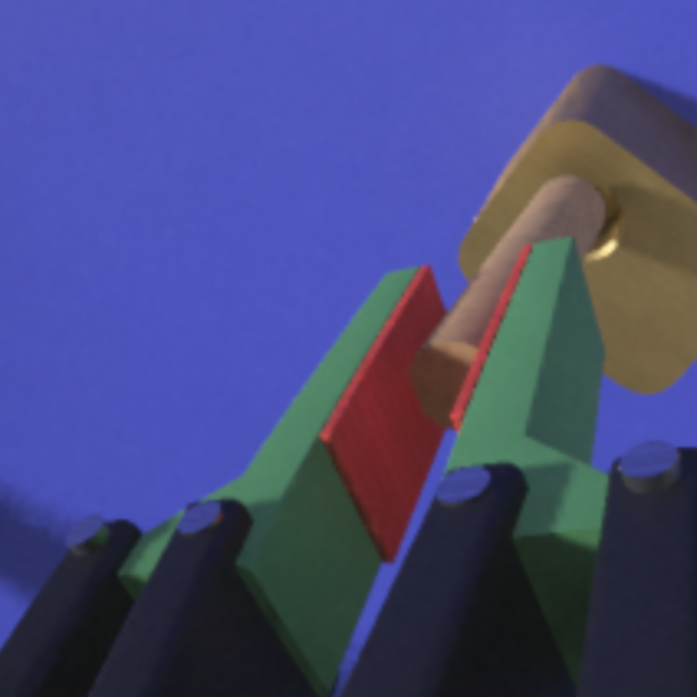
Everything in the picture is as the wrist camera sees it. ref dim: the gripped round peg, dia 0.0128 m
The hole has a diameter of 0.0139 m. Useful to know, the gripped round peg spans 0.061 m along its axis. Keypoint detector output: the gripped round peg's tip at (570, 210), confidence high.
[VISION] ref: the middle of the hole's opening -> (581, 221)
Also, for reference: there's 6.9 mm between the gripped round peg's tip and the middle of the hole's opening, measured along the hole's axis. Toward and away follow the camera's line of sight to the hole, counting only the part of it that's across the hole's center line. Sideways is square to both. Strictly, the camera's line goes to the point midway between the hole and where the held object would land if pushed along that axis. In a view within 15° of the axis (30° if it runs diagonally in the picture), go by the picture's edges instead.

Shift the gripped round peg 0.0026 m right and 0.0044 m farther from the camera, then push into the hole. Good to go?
No. Swing the gripped round peg's tail end 5° right, pivoting on its tip. Then make that move, and push it straight in.

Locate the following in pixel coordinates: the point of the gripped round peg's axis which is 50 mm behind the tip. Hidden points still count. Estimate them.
(484, 345)

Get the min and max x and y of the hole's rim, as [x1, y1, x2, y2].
[544, 186, 618, 255]

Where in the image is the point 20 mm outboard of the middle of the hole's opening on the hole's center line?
(565, 267)

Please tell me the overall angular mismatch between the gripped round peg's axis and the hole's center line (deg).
5°

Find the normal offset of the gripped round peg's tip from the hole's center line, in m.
0.0051 m
